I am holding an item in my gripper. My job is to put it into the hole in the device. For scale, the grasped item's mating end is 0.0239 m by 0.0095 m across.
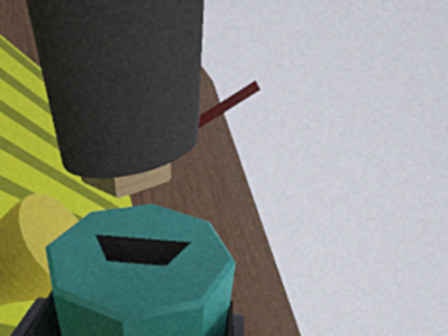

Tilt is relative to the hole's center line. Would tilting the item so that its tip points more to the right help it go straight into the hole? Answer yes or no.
no
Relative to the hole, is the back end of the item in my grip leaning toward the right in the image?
No
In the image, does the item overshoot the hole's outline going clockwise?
No.
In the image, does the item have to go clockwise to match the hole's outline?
Yes.
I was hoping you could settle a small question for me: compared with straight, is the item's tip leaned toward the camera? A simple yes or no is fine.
No
